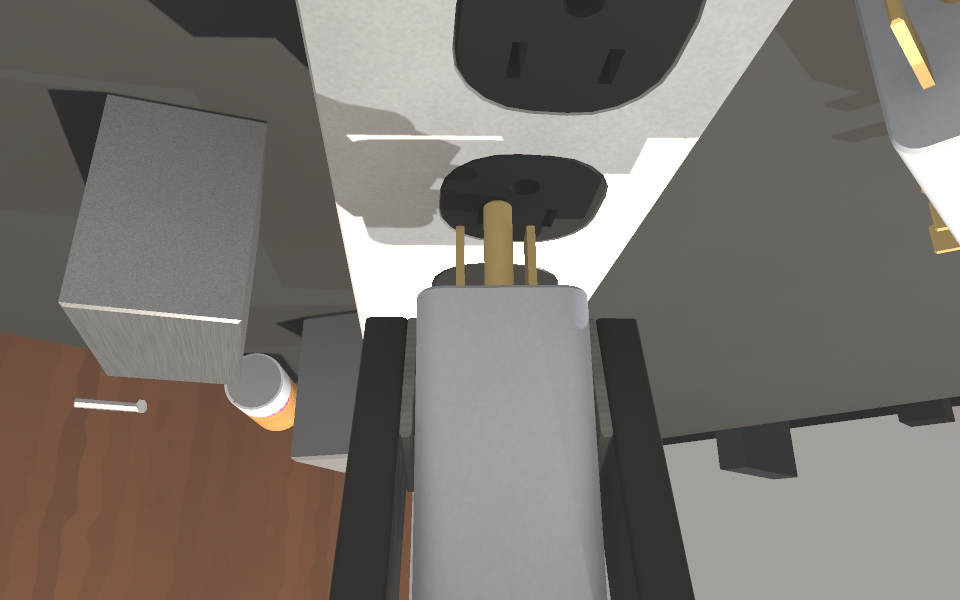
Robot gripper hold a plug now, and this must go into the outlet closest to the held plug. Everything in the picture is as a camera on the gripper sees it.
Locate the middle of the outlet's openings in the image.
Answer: (520, 203)
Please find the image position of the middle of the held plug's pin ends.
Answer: (496, 219)
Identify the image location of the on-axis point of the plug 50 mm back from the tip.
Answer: (502, 515)
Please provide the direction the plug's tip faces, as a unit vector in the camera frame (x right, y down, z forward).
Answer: [-0.01, -0.95, 0.31]
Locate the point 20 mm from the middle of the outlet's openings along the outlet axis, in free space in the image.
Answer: (523, 305)
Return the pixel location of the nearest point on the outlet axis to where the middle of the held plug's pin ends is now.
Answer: (521, 226)
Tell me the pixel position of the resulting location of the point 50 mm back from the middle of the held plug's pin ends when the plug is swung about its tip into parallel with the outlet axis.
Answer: (499, 514)
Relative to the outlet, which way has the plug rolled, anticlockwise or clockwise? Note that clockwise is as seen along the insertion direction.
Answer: anticlockwise
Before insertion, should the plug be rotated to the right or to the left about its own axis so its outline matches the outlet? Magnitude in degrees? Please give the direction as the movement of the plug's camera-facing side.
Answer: right, 4°
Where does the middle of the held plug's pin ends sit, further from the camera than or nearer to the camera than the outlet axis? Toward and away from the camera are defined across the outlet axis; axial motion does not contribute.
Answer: nearer
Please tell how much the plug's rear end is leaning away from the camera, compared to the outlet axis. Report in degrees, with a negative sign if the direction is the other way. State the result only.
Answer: +3
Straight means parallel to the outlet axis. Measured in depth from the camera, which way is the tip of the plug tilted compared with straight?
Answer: Toward the camera
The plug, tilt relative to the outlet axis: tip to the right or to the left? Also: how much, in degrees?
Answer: left, 1°
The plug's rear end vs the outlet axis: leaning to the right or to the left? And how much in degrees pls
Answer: right, 1°
